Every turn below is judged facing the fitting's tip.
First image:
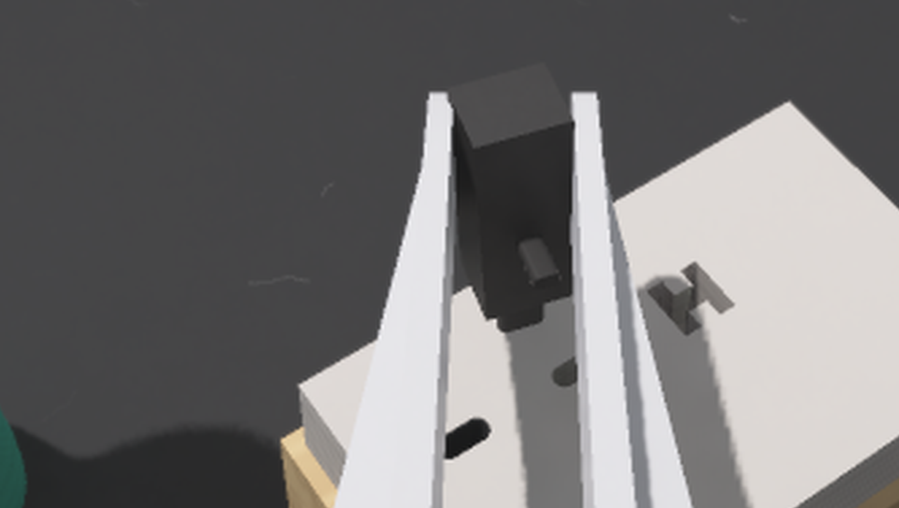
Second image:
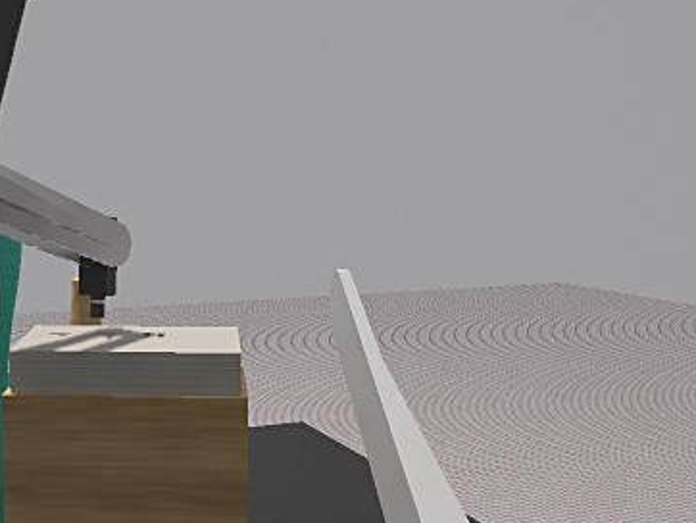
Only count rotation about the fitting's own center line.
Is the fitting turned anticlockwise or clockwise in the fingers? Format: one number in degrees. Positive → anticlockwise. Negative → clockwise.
-19

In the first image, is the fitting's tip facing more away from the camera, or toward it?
away
